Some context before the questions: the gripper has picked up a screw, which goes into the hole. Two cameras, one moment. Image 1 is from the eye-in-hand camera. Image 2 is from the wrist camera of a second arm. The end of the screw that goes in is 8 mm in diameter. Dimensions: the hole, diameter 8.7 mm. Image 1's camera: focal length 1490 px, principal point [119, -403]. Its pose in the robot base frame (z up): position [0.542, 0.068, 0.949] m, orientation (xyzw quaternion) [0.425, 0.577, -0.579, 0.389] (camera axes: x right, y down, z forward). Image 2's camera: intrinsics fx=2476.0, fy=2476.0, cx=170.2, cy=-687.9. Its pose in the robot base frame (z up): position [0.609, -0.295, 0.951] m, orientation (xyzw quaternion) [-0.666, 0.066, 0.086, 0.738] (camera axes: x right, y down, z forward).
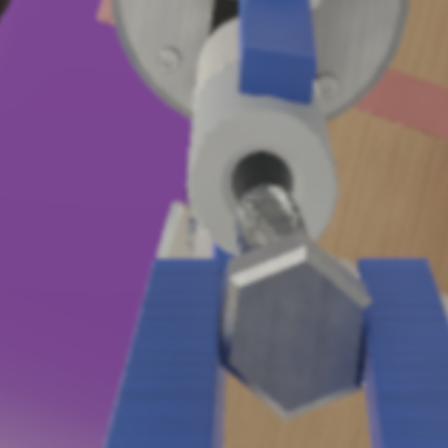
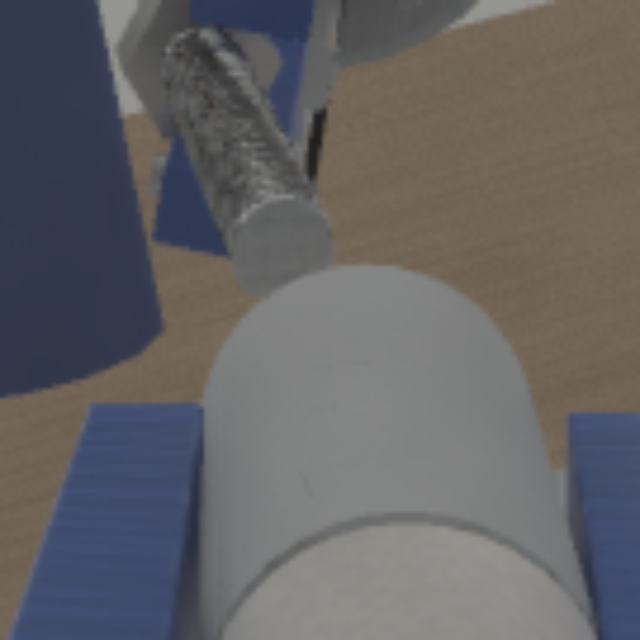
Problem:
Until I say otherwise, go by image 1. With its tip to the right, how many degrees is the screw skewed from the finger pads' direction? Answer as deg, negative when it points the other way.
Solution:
-3

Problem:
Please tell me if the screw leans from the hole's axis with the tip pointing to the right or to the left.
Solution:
left

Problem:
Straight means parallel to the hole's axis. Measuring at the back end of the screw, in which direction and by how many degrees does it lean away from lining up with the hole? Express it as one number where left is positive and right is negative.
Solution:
-2°

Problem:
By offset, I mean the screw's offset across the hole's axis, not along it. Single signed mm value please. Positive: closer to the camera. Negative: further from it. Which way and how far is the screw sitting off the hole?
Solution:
4

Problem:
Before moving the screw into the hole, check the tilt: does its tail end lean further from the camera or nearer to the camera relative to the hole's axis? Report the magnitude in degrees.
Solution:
8 deg nearer

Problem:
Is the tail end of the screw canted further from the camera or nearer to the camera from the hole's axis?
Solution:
nearer
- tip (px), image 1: [267, 219]
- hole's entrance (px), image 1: [262, 185]
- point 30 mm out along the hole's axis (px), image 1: [267, 268]
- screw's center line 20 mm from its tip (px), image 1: [277, 257]
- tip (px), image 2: [282, 249]
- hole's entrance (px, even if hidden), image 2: [366, 426]
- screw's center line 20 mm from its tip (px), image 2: [240, 153]
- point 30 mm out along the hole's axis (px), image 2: [339, 234]
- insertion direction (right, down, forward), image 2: [-0.01, 0.02, -1.00]
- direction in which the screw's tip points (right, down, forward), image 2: [0.12, 0.01, -0.99]
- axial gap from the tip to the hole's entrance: 26 mm
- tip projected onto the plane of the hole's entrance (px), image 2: [296, 419]
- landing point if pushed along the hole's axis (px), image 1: [263, 153]

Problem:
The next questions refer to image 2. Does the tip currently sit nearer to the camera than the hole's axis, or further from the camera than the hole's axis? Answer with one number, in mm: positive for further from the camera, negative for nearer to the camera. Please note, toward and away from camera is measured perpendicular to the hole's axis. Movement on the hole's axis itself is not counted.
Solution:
-1

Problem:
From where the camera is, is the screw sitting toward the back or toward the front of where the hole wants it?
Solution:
front

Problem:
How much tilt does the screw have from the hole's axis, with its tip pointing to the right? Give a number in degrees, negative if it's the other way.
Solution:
+8

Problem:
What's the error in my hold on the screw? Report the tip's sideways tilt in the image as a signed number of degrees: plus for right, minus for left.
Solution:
8°
